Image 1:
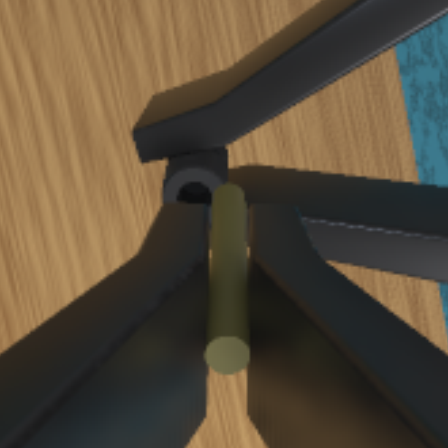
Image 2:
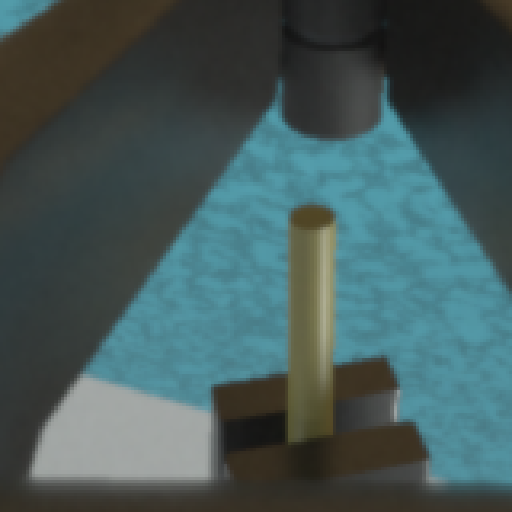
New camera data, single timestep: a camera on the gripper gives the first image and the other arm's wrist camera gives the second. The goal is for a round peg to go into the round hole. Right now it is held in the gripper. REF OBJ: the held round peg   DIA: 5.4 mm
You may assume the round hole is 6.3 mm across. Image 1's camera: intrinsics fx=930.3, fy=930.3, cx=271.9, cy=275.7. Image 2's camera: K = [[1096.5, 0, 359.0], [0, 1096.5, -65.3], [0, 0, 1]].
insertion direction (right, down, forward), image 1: [-0.04, -0.44, 0.90]
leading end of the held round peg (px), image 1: (228, 198)
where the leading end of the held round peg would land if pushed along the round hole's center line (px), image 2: (313, 146)
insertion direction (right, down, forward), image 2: [0.03, -0.94, -0.34]
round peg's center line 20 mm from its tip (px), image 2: (311, 357)

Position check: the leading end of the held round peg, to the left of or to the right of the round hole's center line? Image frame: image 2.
left

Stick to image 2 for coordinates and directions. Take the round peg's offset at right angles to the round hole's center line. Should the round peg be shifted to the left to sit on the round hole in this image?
No
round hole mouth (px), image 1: (194, 198)
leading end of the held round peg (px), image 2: (312, 217)
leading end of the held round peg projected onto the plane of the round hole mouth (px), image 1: (228, 179)
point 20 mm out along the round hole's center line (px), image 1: (190, 244)

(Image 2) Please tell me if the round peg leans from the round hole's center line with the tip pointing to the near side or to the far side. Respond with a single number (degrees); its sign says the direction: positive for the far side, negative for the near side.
0

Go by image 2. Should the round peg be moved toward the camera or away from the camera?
away from the camera
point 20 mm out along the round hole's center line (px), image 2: (327, 258)
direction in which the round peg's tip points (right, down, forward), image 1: [-0.04, -0.45, 0.89]
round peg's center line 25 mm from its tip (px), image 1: (228, 263)
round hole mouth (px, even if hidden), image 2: (331, 116)
